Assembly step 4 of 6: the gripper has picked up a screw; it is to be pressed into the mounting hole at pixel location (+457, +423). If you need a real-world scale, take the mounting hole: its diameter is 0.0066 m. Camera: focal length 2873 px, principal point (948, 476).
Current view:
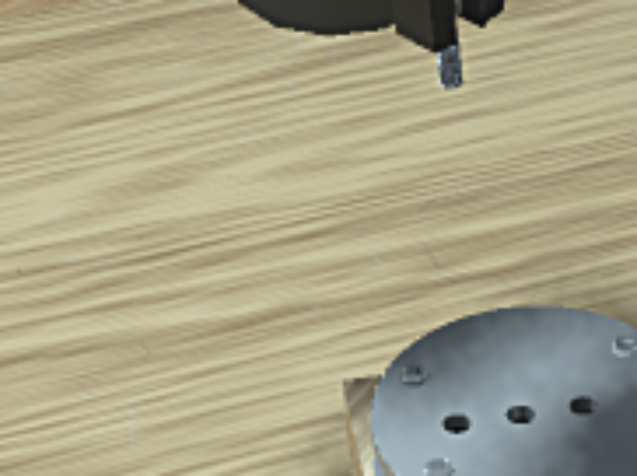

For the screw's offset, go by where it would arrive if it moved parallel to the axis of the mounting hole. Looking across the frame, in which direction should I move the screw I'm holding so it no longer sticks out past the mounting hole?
To the left.
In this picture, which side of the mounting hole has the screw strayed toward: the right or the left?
It has strayed toward the right.
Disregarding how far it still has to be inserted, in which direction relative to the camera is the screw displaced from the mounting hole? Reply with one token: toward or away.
away
